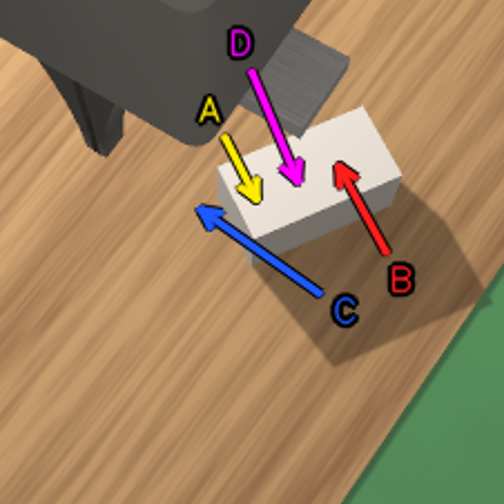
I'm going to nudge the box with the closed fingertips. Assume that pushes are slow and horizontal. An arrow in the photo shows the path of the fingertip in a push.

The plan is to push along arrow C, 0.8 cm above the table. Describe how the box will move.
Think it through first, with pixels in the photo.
The push goes from [319, 293] to [201, 209].
In the photo, it goes mostly left.
The center of mass is at [306, 186]. Projected to the push's height, it's at [305, 193].
The push's line passes below the center of mass.
Pushing left, below the center of mass, turns it clockwise.
Answer: It slides, and turns clockwise by about 35° (seen from above).
